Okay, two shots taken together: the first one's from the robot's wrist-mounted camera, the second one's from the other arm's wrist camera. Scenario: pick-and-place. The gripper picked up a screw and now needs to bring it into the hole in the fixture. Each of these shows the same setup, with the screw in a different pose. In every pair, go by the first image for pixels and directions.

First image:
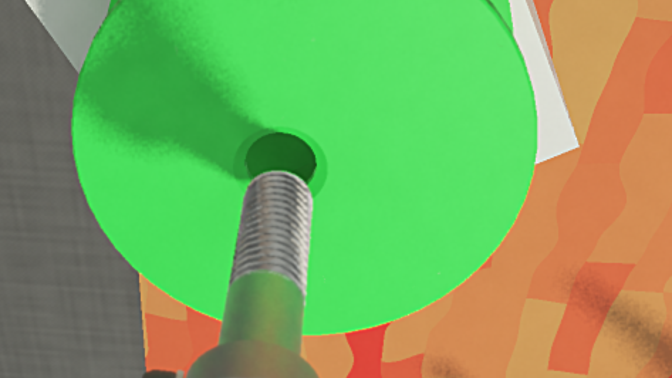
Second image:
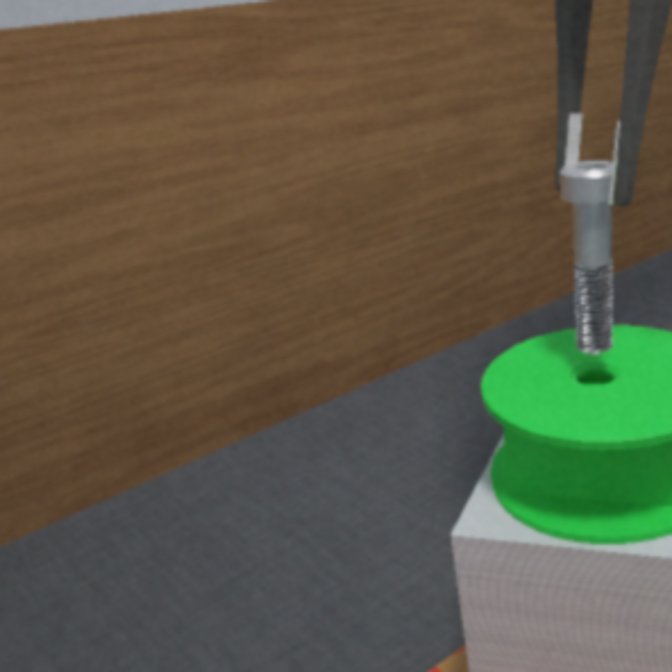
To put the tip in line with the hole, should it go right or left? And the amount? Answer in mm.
0 mm
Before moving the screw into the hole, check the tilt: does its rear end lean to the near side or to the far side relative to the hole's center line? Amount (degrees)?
near side, 2.4°
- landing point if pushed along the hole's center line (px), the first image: (280, 169)

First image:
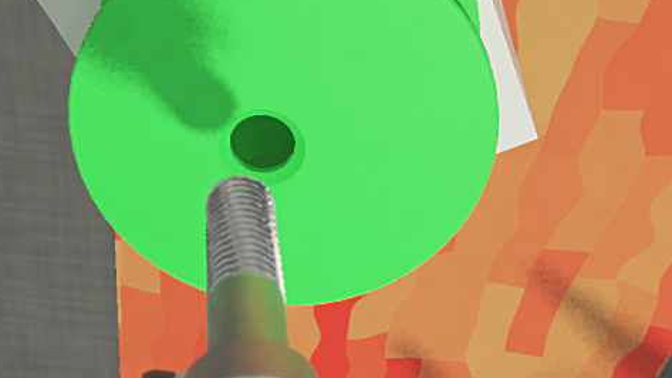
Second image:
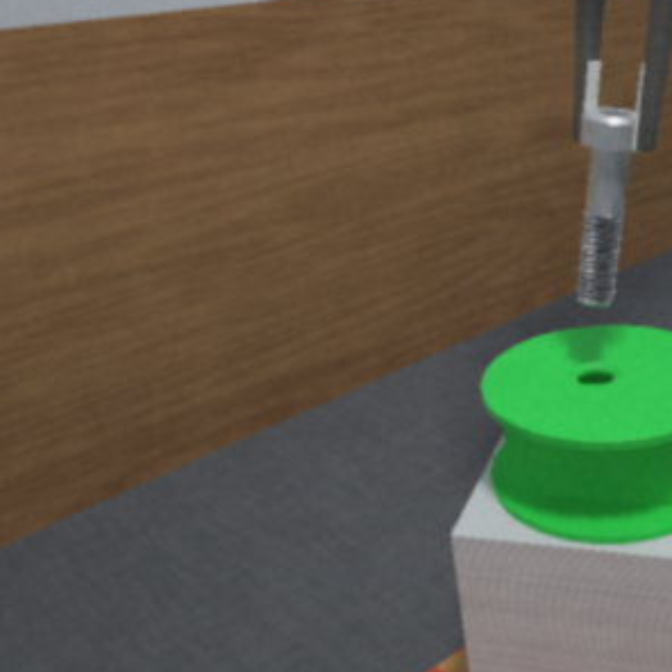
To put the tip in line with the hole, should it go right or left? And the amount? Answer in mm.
right, 3 mm
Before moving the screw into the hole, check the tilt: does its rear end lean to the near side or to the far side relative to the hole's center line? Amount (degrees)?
near side, 5.3°
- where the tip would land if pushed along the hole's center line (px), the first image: (248, 129)

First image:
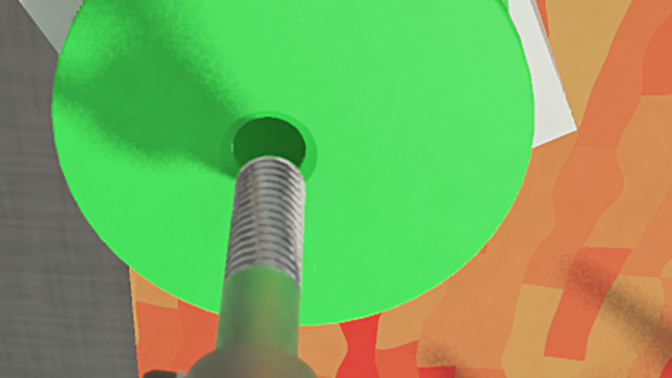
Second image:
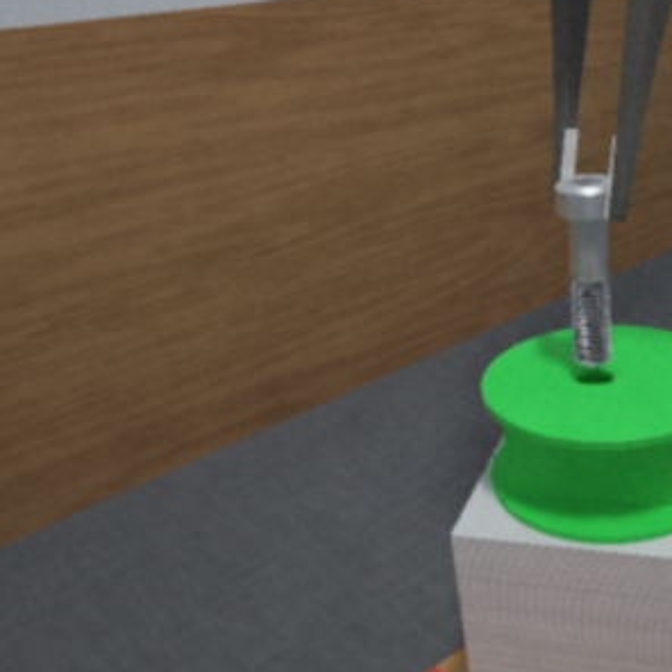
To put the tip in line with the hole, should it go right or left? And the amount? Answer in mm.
left, 1 mm
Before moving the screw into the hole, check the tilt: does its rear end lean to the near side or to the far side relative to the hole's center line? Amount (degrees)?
0.0°
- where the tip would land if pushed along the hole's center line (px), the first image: (272, 164)
